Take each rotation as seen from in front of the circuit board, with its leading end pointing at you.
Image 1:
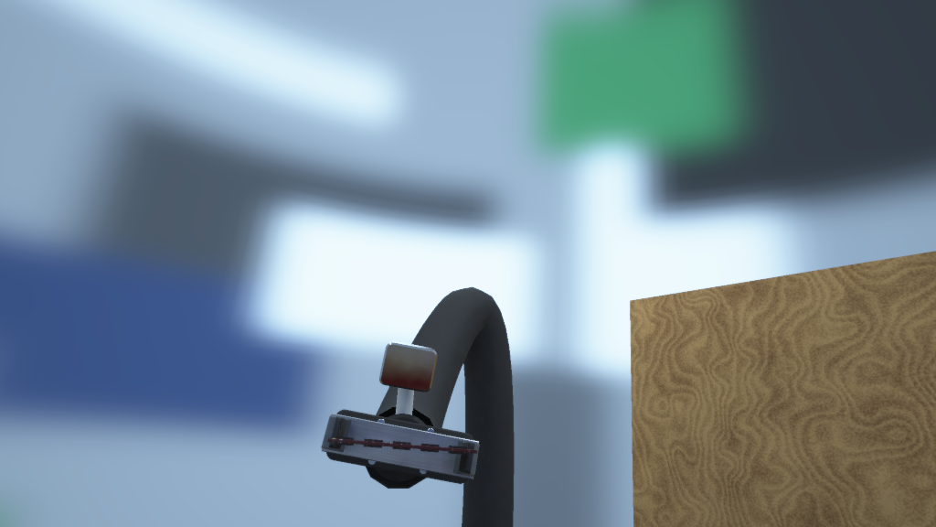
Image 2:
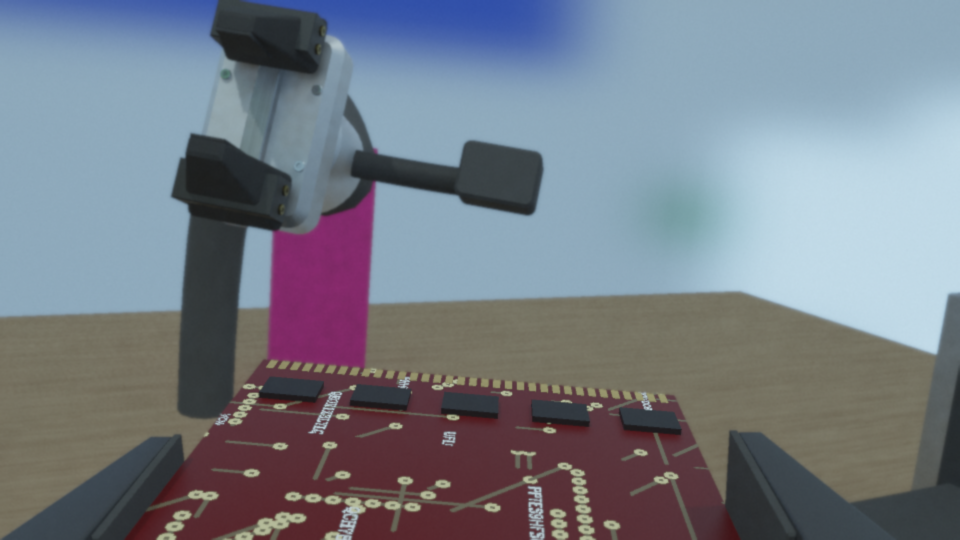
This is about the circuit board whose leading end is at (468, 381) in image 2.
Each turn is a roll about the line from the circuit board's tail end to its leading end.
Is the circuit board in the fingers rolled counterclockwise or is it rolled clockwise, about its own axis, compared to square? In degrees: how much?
counterclockwise, 6°
